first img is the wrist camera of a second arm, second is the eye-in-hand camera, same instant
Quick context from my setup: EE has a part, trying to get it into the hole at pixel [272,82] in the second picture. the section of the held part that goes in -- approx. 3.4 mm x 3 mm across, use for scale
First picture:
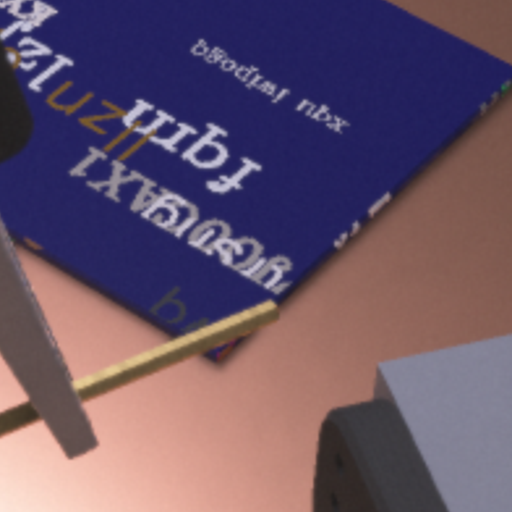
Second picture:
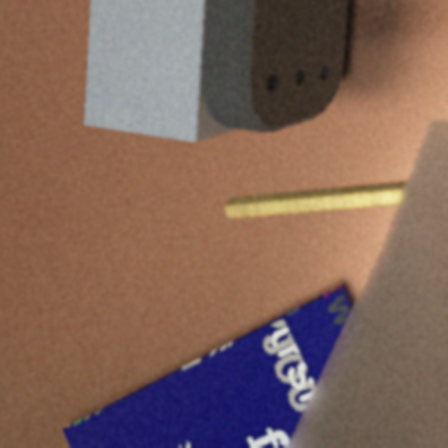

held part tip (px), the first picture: [274, 310]
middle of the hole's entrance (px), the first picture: [339, 464]
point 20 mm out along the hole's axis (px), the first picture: [211, 493]
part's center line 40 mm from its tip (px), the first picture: [33, 411]
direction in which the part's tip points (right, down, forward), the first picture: [0.85, -0.39, 0.35]
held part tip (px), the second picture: [231, 207]
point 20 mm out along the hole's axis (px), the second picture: [371, 94]
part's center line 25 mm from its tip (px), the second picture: [375, 195]
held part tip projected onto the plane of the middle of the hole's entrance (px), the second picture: [201, 202]
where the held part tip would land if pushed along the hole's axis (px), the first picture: [309, 303]
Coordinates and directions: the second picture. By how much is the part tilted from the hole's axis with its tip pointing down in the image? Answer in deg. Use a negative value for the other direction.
13
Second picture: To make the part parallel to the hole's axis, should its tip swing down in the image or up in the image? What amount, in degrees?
up, 13°
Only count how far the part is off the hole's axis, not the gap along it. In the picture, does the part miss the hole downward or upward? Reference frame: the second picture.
It misses downward in the picture.
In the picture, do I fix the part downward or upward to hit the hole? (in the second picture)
Fix it upward in the picture.
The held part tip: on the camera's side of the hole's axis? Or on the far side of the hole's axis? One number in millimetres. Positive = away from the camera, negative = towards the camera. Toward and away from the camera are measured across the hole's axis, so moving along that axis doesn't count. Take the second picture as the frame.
-11.3
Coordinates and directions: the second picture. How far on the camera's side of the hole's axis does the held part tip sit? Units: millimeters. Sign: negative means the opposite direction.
11.3
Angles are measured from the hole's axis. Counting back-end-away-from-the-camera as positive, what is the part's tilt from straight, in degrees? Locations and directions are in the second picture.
-4 degrees
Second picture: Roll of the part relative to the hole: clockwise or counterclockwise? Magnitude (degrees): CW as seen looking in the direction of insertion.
Hard to tell from this view: probably between 1° clockwise and 35° counterclockwise. I'd look again from closer, or from another side.
